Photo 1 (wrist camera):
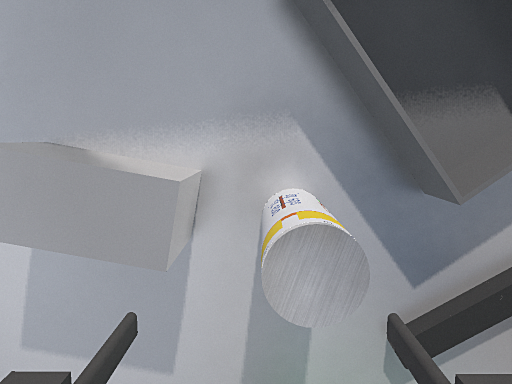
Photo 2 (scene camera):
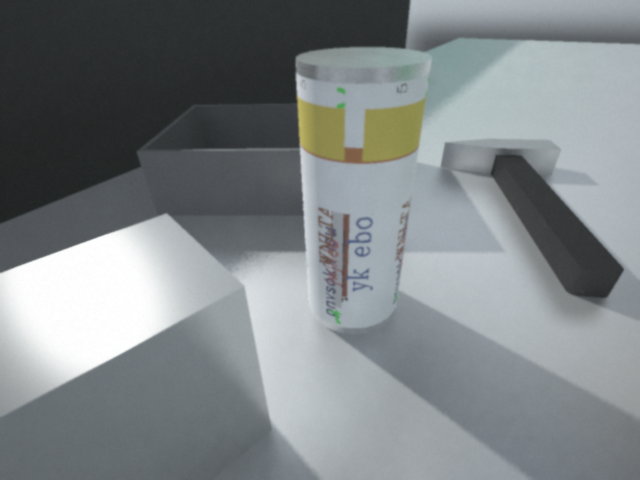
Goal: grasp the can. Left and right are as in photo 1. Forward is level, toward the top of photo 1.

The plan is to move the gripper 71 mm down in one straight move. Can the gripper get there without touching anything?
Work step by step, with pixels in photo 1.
Path of the gripper's tip: [261, 324] to [261, 260]
Height above the table: 187 mm to 116 mm
After 53 mm, a finger hits the can at [351, 266].
Answer: No.

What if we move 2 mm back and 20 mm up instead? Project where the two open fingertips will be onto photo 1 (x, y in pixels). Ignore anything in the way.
[116, 363] and [408, 364]

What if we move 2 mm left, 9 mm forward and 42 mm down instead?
[162, 261] and [352, 261]

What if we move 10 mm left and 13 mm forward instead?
[106, 289] and [358, 289]
